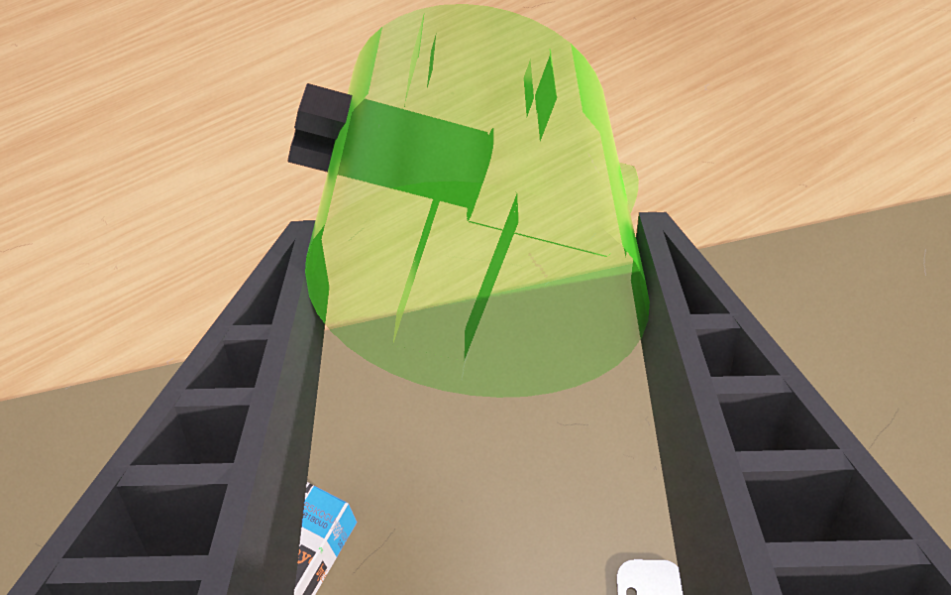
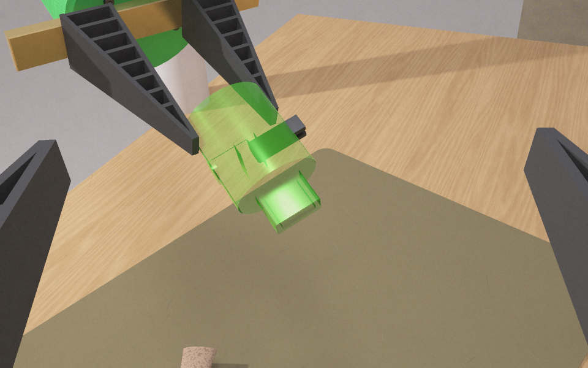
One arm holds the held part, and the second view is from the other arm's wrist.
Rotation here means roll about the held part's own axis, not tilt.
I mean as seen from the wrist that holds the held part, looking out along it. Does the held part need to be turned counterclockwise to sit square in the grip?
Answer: Yes

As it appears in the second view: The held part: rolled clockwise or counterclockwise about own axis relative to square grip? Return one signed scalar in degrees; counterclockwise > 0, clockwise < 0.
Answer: 17.9

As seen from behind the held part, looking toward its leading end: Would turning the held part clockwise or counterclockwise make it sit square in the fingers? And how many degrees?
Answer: 17.9° counterclockwise
